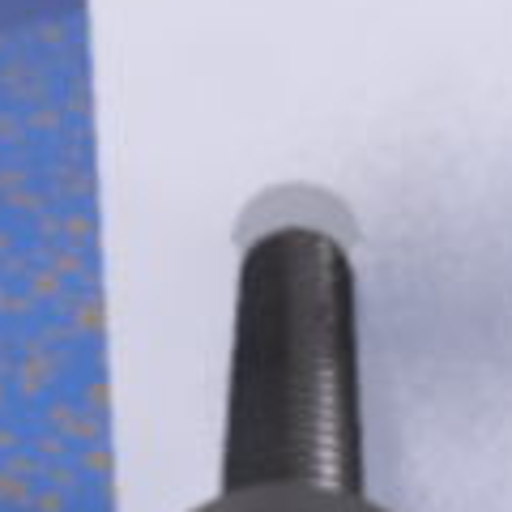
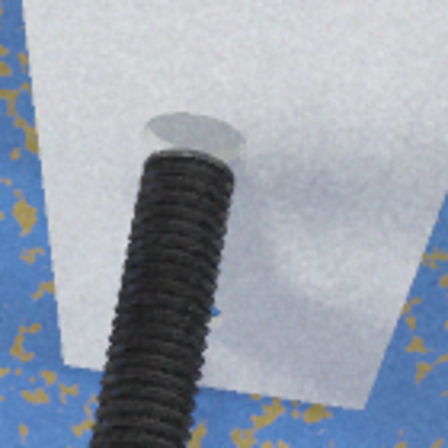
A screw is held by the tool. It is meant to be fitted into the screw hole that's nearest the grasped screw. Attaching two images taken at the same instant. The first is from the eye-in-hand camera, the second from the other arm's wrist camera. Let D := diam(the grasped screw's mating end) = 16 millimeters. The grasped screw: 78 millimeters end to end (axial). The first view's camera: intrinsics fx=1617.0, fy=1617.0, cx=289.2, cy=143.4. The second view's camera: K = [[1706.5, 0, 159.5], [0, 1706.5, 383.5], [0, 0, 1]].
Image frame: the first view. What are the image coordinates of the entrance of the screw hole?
x=296, y=238

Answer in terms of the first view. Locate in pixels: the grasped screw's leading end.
x=295, y=275

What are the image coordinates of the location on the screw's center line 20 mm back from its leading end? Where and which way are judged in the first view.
x=294, y=355

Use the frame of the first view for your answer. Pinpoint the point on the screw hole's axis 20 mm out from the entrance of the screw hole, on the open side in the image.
x=296, y=313

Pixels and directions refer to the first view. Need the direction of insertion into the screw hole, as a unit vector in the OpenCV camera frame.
[0.00, -0.42, 0.91]

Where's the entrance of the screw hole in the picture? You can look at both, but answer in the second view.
x=194, y=139

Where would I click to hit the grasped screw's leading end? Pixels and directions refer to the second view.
x=189, y=170

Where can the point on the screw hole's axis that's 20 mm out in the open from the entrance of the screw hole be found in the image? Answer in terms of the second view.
x=175, y=249

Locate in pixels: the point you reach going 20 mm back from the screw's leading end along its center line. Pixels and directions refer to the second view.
x=169, y=280

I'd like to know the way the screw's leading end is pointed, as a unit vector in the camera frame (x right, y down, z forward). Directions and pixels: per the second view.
[0.17, -0.93, 0.33]

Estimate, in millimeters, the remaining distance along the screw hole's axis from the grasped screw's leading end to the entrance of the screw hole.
4 mm

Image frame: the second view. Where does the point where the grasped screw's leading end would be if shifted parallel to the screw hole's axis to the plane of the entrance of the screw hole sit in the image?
x=192, y=149

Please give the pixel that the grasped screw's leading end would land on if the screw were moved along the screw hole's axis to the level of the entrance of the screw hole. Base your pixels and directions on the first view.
x=295, y=262

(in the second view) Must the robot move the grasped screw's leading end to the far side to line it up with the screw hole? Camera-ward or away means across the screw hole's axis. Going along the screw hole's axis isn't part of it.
No

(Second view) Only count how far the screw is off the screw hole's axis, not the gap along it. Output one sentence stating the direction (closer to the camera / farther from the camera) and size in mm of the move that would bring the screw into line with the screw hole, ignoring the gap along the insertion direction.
Move it 4 mm closer to the camera.
